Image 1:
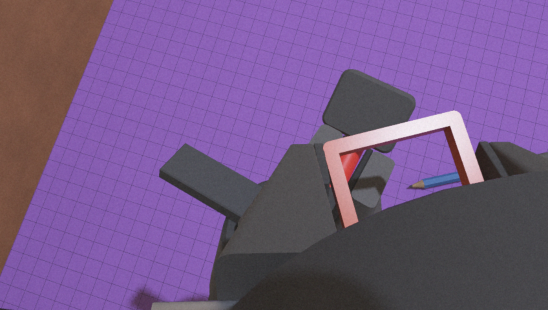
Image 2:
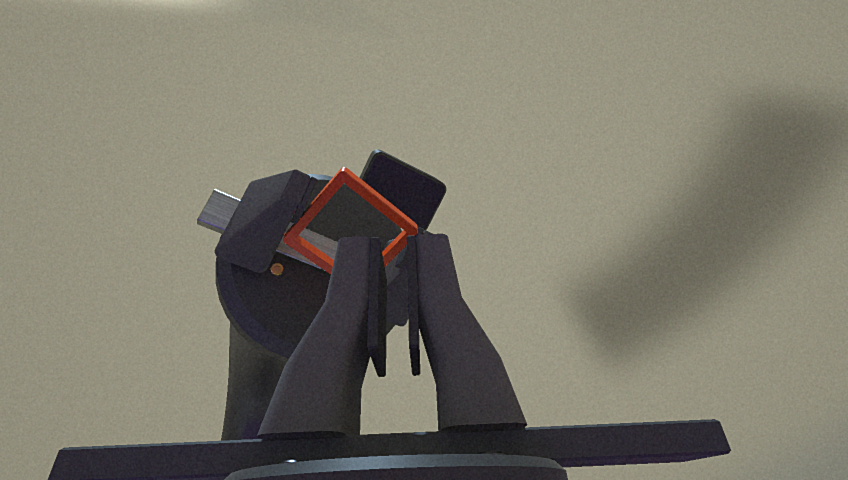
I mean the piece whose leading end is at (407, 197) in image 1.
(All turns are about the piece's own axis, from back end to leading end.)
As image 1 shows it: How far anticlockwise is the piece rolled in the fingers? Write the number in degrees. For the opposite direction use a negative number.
13

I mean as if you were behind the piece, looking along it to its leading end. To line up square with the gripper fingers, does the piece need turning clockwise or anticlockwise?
clockwise

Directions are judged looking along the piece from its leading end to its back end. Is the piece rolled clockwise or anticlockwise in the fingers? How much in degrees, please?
clockwise, 13°

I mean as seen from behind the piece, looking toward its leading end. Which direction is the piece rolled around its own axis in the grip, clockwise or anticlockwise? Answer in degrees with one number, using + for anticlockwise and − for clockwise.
13
